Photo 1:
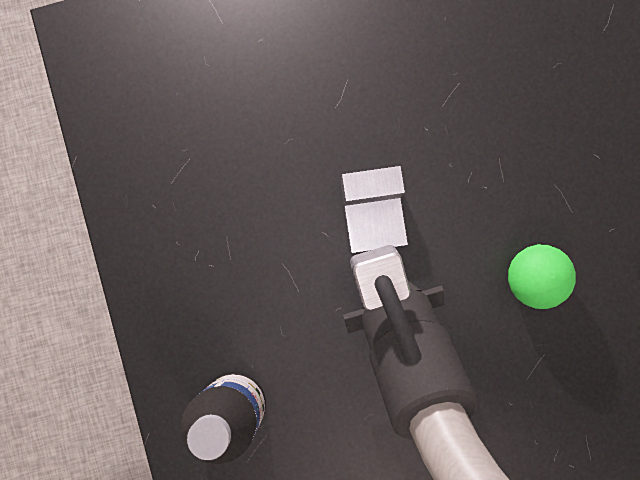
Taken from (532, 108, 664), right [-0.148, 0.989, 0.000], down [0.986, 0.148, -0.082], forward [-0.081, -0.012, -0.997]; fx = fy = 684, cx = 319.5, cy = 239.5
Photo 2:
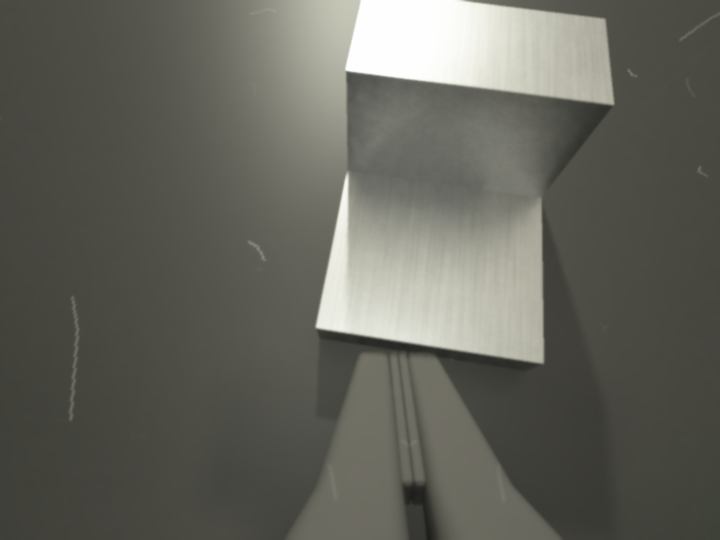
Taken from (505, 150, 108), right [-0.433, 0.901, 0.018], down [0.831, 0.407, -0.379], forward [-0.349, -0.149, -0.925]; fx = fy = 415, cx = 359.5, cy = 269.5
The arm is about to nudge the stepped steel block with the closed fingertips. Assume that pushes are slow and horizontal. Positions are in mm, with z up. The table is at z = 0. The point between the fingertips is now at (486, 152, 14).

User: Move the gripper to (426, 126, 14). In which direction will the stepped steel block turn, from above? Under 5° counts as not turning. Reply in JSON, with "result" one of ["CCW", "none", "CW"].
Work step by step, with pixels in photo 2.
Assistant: The push goes from (396, 360) to (395, 131).
In photo 2, it goes mostly up.
The center of mass is at (448, 165). Projected to the push's height, it's at (445, 174).
The push's line passes left of the center of mass.
Pushing up, left of the center of mass, turns it clockwise.
Answer: {"result": "CW"}

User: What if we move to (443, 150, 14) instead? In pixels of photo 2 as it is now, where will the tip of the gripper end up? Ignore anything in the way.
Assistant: (454, 208)

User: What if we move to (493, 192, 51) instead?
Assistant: (701, 506)
